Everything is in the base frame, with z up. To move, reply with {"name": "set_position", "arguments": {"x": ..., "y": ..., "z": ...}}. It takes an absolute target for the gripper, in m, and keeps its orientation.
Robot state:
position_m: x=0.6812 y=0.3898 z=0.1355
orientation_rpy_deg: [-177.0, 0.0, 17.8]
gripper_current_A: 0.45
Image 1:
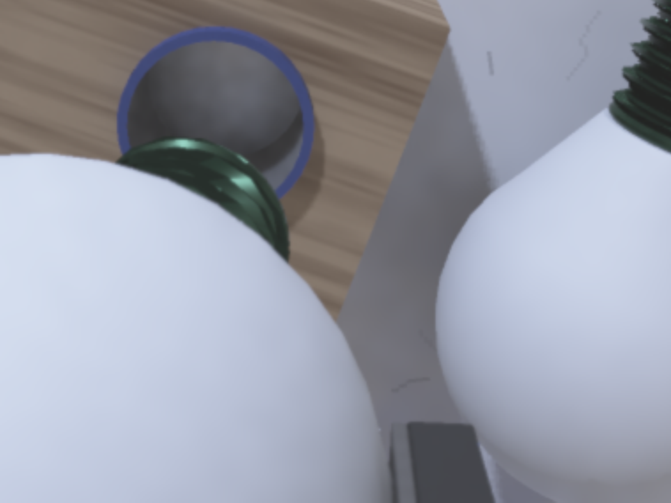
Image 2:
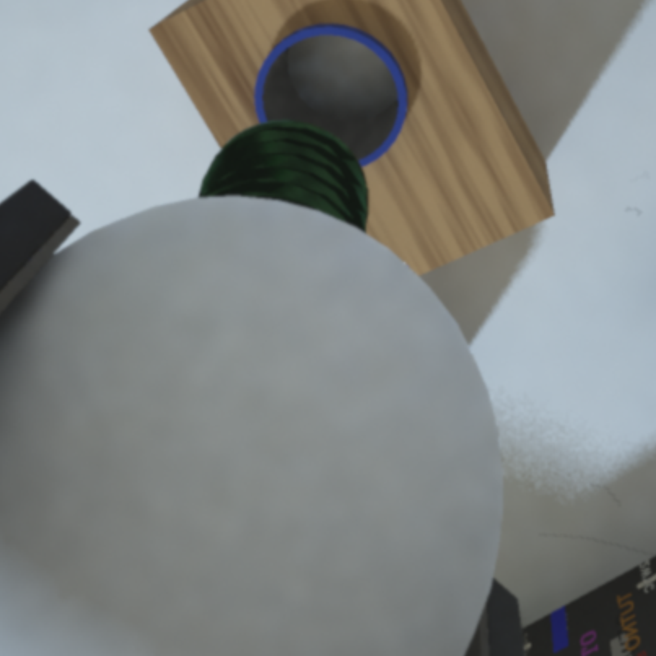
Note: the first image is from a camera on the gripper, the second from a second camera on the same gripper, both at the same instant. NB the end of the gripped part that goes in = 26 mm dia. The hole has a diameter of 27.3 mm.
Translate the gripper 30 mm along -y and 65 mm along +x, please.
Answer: {"name": "set_position", "arguments": {"x": 0.7462, "y": 0.3598, "z": 0.1355}}
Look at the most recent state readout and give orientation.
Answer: [-177.0, 0.0, 17.8]
